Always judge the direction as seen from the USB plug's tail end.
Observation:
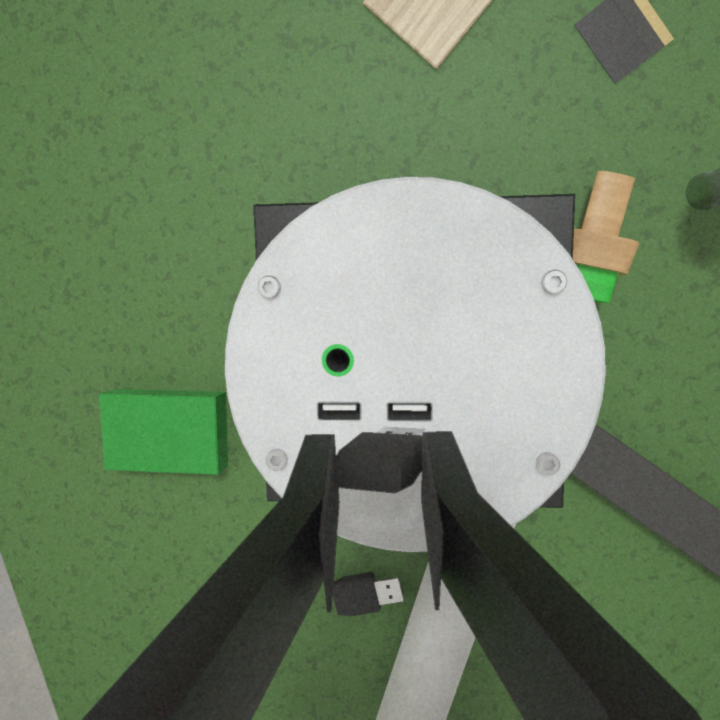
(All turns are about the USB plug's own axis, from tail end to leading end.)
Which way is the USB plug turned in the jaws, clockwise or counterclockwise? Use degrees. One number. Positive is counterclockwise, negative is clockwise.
-0.1
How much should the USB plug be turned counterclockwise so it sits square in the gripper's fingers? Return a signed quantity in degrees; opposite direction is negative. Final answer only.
0.1
